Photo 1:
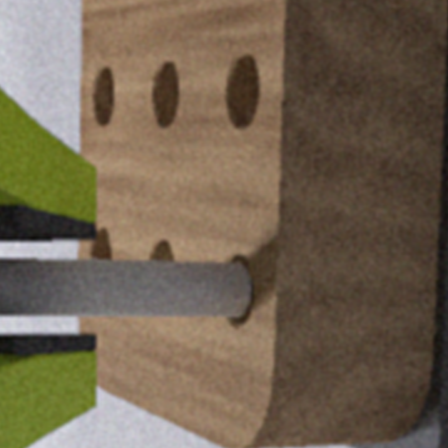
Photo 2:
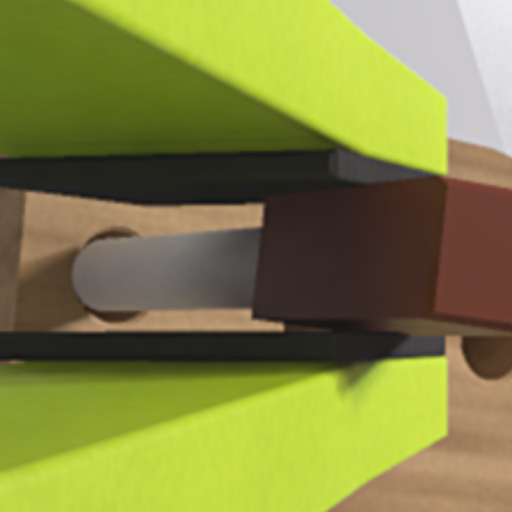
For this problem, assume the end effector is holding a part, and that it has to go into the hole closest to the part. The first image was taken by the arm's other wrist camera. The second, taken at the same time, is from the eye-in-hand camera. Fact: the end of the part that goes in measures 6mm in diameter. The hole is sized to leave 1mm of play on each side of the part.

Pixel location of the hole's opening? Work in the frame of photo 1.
(236, 289)

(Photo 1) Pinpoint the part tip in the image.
(238, 289)

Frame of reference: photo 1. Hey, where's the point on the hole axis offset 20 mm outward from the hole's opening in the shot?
(63, 293)

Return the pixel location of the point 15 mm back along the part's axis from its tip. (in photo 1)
(118, 288)

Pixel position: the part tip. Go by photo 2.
(103, 275)

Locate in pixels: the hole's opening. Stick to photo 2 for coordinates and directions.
(116, 276)

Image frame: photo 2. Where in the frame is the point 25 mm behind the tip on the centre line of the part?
(235, 269)

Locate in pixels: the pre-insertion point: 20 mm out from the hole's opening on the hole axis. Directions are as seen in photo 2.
(259, 264)

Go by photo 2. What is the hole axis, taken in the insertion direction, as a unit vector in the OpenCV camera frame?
[-0.60, 0.03, 0.80]

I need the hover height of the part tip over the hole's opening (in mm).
0.6

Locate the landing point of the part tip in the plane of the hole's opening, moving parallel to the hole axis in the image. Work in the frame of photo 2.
(99, 275)

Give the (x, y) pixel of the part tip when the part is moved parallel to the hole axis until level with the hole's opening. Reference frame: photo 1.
(243, 289)

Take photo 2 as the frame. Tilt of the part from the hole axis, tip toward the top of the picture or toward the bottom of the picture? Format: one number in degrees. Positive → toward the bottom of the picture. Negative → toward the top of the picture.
-1

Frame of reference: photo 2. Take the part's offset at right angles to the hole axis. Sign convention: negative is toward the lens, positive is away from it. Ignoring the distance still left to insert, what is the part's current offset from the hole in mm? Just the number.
-1.7

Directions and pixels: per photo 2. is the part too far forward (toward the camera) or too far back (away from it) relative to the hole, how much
too far forward, 1.7 mm

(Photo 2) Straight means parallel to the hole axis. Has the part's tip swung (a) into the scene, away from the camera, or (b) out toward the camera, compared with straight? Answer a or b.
a

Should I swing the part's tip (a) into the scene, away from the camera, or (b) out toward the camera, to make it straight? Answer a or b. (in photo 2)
b

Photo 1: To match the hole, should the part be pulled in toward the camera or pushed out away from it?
Pushed out
